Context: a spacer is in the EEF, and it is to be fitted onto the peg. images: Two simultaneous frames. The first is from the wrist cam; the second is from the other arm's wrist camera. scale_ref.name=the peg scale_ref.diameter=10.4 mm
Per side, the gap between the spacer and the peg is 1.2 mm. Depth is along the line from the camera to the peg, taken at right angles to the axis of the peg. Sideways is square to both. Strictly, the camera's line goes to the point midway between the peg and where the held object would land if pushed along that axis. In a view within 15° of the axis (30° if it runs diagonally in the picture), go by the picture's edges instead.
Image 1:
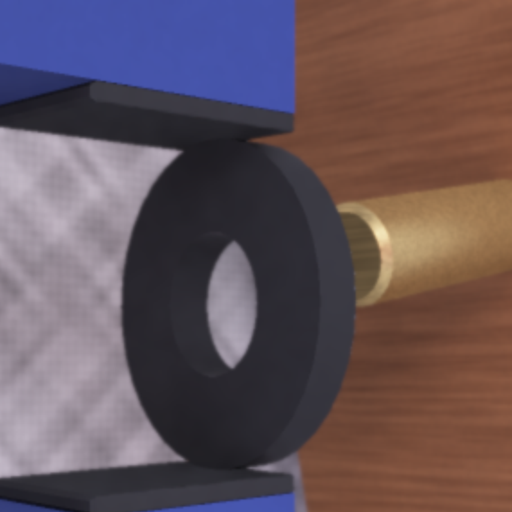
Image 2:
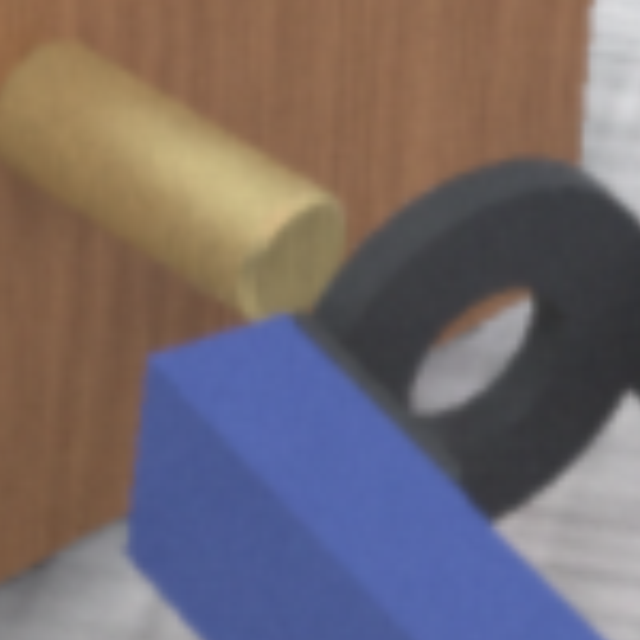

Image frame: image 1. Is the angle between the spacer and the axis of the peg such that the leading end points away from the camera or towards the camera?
Towards
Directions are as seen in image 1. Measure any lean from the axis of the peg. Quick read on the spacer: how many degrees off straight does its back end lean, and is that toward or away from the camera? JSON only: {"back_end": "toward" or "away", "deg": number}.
{"back_end": "away", "deg": 3}
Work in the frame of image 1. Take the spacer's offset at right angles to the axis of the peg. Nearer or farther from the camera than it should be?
farther
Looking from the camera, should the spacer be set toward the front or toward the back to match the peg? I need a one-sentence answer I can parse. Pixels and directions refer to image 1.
It should be set toward the front.
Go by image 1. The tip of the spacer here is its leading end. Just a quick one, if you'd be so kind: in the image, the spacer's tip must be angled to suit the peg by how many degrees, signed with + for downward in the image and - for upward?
-11°
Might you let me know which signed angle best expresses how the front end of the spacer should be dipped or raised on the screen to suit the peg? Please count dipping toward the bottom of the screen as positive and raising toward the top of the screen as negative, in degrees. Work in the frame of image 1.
-11°
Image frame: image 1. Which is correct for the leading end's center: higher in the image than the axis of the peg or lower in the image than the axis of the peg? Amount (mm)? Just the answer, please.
Lower, 2.6 mm
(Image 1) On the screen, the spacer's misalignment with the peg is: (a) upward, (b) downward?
(b) downward
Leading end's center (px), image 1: x=249, y=305
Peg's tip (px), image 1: x=347, y=256
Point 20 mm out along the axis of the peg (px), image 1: x=188, y=287
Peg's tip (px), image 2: x=299, y=262
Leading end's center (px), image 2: x=455, y=336
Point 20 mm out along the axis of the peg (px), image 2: x=502, y=387
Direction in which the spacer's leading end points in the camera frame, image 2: [-0.60, -0.44, 0.67]
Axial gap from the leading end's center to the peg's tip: 12.8 mm
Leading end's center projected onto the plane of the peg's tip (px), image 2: x=327, y=257
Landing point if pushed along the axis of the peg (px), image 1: x=346, y=283
